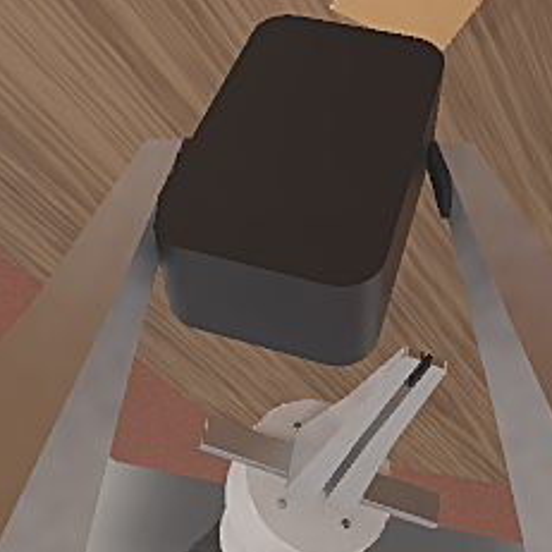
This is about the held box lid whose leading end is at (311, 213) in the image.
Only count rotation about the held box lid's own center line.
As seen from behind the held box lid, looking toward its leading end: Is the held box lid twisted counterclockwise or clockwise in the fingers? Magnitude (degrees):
clockwise, 17 degrees
